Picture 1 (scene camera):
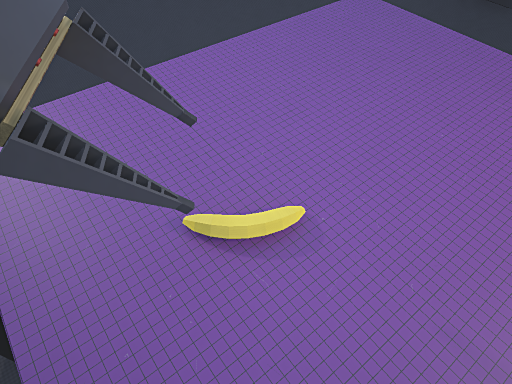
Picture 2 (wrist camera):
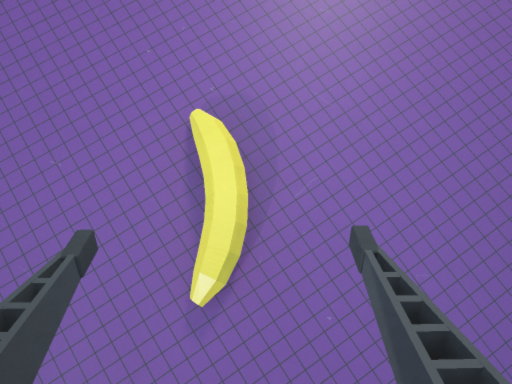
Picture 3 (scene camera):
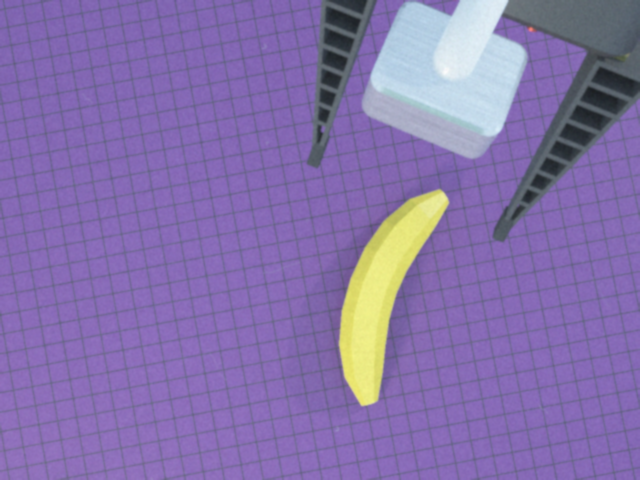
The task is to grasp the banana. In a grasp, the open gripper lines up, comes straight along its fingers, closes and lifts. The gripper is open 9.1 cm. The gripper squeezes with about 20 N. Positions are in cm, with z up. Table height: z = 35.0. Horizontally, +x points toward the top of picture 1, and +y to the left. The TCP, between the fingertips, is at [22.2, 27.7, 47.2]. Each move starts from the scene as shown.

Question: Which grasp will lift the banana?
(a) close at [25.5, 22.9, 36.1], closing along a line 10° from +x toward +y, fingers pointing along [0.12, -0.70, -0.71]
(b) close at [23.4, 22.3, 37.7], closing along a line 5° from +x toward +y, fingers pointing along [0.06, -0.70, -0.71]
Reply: (a)

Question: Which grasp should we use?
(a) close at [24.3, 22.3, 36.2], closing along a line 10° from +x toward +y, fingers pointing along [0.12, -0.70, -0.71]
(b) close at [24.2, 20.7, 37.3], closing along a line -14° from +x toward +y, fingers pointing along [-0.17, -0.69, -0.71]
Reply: (a)

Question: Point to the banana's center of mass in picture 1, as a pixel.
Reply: [246, 223]
